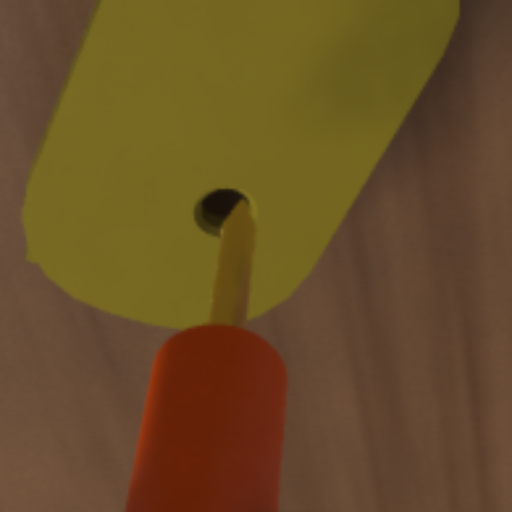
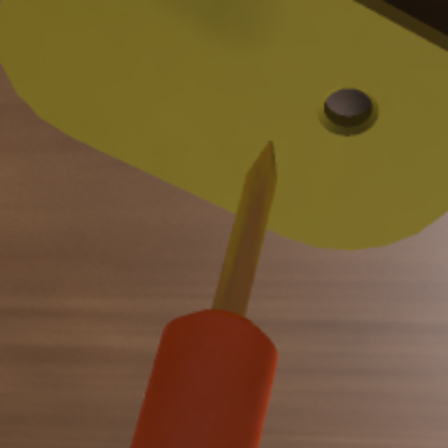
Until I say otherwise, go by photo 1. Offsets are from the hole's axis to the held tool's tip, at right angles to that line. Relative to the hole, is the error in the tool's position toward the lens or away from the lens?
Toward the lens
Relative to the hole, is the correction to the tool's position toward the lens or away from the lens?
Away from the lens
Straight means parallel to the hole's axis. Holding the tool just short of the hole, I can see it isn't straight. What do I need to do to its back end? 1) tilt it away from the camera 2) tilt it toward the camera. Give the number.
1
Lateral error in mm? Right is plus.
2.0 mm
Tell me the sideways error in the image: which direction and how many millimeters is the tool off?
Right, 2.0 mm
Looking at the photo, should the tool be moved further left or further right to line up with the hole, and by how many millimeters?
Further left, 2.0 mm
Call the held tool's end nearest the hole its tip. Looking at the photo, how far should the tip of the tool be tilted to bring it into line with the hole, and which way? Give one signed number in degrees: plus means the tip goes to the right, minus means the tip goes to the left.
-6.4°
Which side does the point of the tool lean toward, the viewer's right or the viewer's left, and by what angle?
The viewer's right, 6.4°
